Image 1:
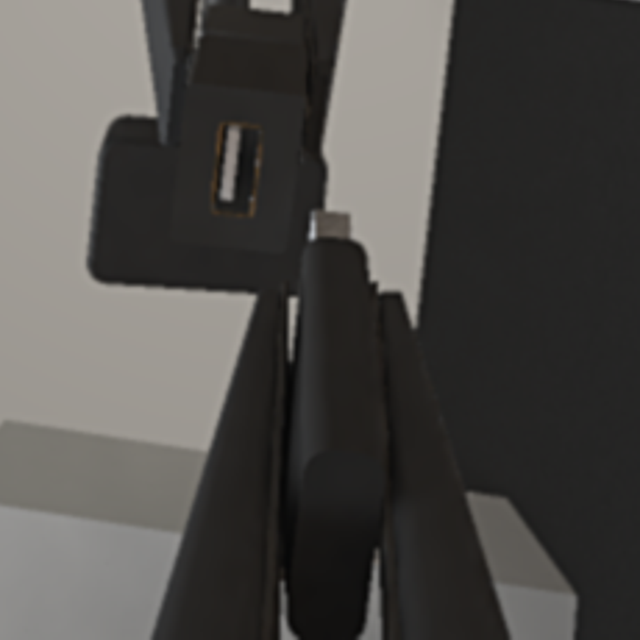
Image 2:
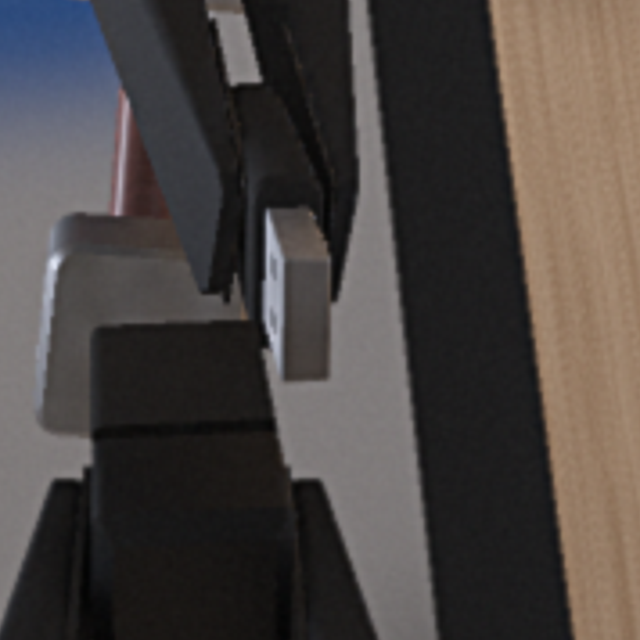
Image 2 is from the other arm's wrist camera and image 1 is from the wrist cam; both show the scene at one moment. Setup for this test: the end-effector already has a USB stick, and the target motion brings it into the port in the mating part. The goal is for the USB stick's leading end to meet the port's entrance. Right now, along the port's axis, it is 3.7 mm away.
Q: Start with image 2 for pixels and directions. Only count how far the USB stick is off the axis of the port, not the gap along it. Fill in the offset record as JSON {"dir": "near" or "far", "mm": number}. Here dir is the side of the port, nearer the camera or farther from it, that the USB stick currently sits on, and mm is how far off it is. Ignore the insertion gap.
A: {"dir": "near", "mm": 6.2}

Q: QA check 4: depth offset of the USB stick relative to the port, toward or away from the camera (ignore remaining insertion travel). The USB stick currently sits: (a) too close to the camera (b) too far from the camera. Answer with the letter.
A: a

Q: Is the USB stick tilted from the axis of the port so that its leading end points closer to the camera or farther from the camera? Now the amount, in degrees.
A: closer, 8°

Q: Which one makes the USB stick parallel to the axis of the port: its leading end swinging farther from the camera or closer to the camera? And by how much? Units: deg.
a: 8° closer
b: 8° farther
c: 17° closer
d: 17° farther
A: b

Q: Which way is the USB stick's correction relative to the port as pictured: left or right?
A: Left

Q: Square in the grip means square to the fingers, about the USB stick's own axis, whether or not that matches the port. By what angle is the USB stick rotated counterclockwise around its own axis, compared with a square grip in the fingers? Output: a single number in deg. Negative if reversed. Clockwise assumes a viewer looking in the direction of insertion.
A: -7

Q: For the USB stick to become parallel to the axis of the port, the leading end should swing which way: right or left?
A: left

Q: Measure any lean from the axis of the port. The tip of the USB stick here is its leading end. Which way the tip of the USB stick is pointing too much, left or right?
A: It points too much to the right.
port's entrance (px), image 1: (236, 170)
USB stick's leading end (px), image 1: (326, 257)
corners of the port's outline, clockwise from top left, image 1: (222, 123), (261, 128), (250, 215), (212, 211)
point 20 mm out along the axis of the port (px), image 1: (222, 279)
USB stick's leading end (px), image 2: (306, 321)
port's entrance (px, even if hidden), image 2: (175, 430)
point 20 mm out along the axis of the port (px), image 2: (164, 299)
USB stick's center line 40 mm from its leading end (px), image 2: (253, 165)
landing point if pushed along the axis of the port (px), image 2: (312, 346)
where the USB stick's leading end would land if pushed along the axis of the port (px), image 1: (326, 237)
